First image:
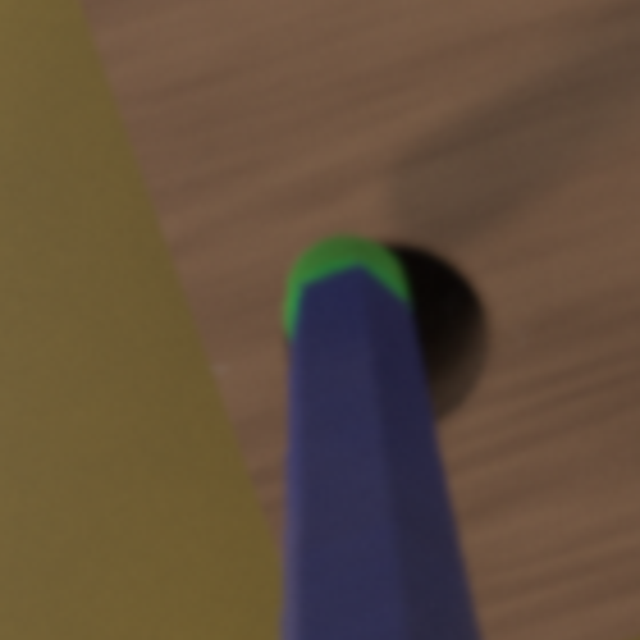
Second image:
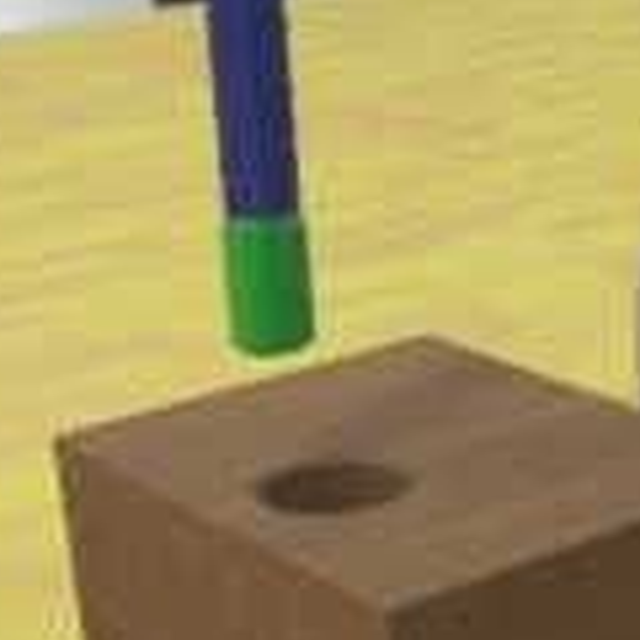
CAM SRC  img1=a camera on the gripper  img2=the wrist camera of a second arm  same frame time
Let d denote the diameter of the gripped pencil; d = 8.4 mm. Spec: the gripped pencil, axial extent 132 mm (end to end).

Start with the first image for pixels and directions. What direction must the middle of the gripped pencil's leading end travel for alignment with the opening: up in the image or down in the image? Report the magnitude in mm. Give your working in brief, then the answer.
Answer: Leading end at (346, 291), opening at (391, 341)
Gap along the axis ≈ 12.2 mm
Pushed straight in, it lands at (349, 254)
Its miss has a component of 86.9 px up in the image
Scale that way ≈ 12.9 px/mm
Offset = 86.9 / 12.9 = 6.7 mm
Answer: Down, 6.7 mm

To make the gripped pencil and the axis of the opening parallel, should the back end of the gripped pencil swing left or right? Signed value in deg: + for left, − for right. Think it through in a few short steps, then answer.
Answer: Leading end at (346, 291)
50 mm back along its center line: (359, 441)
If it were straight, that would be at (330, 501)
The difference has a component of 29.5 px right
At about 18.56 px/mm, that's 29.5 / 18.56 = 1.6 mm
Its back end leans asin(1.6 / 50) = 2° that way, so its leading end points left
Answer: +2

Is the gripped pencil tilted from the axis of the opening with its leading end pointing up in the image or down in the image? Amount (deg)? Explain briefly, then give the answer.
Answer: Leading end at (346, 291)
50 mm back along its center line: (359, 441)
If it were straight, that would be at (330, 501)
The difference has a component of 59.7 px up in the image
At about 17.83 px/mm, that's 59.7 / 17.83 = 3.3 mm
Its back end leans asin(3.3 / 50) = 4° that way, so its leading end points down in the image
Answer: Down, 4°
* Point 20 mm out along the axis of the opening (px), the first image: (391, 412)
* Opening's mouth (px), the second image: (335, 482)
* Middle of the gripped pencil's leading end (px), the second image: (274, 348)
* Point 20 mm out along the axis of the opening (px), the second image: (316, 283)
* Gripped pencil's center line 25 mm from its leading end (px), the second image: (251, 86)
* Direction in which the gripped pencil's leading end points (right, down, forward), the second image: [0.04, 0.94, 0.34]
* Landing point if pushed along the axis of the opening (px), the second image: (286, 466)
